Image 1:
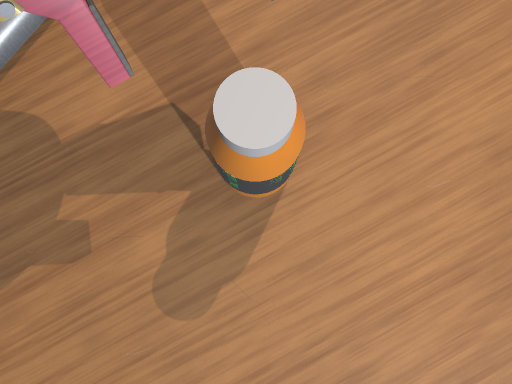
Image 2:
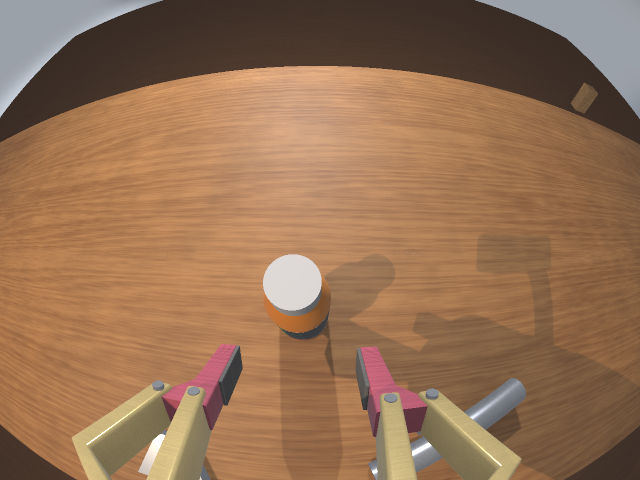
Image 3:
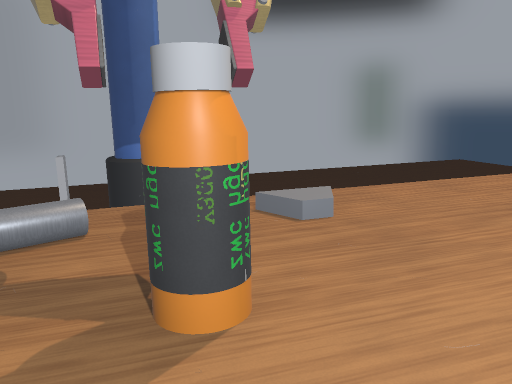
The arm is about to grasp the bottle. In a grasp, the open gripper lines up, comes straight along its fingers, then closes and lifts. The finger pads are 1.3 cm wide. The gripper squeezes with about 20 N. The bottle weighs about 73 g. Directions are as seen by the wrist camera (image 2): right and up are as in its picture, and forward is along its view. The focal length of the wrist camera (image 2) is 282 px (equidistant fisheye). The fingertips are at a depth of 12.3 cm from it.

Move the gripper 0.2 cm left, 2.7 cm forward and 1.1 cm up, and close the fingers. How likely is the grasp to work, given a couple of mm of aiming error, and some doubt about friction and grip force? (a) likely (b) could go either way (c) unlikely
c

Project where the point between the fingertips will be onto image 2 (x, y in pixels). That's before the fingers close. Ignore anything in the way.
(298, 321)

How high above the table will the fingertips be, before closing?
7.2 cm
